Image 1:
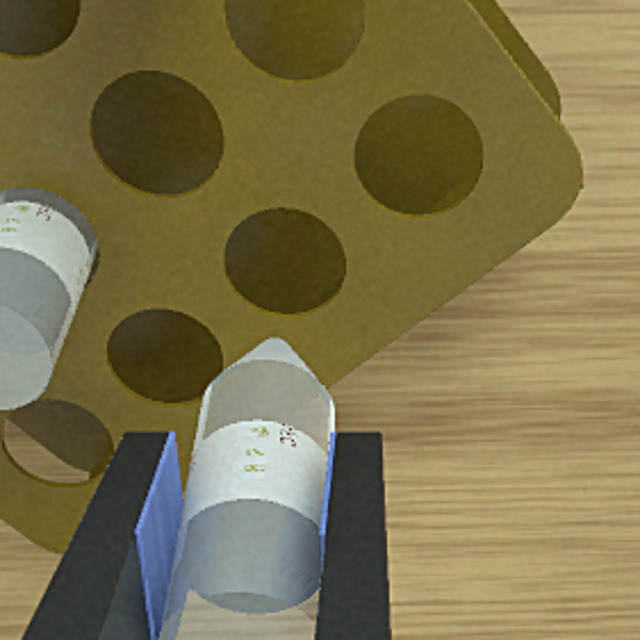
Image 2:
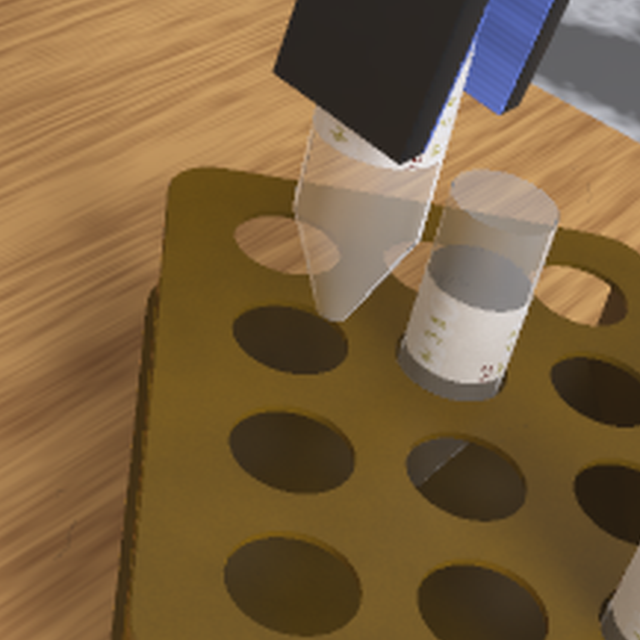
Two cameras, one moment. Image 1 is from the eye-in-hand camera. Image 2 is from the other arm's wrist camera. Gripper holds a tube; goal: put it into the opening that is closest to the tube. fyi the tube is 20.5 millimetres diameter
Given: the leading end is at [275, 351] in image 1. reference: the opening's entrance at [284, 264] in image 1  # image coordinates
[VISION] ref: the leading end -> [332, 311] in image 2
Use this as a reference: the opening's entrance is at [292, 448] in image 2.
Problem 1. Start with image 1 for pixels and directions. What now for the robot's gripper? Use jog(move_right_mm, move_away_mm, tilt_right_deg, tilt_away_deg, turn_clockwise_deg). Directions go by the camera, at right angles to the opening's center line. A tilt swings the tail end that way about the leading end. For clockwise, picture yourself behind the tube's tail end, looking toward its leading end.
jog(0.0, 0.2, 0, 0, 0)
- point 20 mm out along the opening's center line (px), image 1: [278, 320]
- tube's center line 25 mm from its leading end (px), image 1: [265, 441]
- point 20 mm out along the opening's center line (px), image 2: [317, 359]
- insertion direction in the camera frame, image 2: [-0.08, 0.75, 0.65]
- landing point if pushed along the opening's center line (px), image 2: [293, 448]
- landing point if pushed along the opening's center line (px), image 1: [284, 263]
